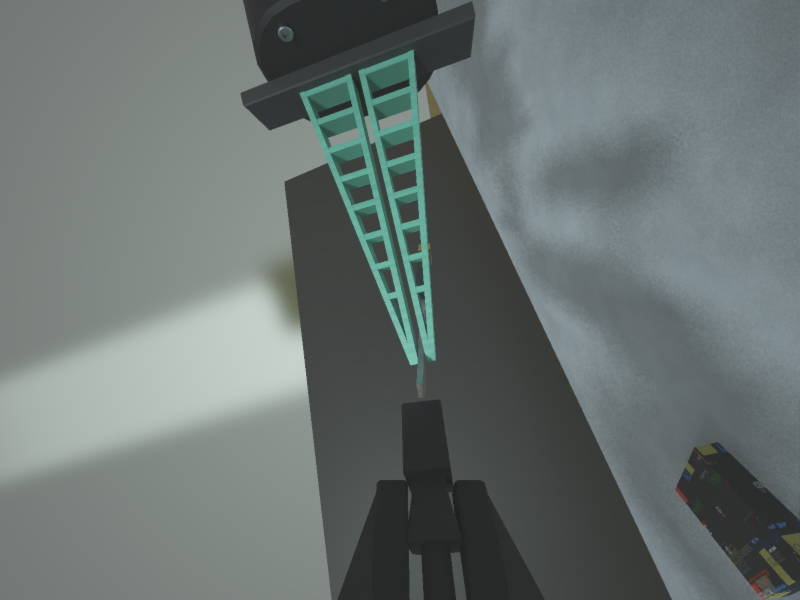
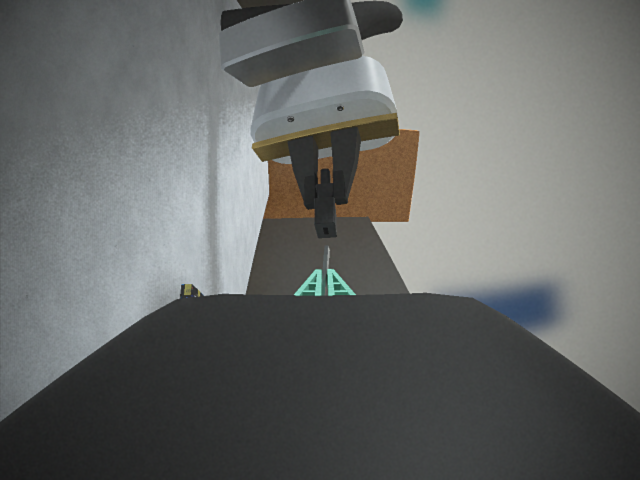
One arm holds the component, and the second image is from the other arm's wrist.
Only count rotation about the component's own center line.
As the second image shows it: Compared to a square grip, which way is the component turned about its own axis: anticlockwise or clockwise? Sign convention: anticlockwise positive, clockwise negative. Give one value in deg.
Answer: -9
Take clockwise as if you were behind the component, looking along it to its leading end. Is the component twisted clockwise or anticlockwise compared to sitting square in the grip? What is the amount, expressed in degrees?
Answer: 9° anticlockwise
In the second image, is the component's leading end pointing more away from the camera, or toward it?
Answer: toward
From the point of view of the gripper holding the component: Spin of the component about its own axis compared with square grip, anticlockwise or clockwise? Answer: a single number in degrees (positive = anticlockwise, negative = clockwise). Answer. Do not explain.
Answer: 9
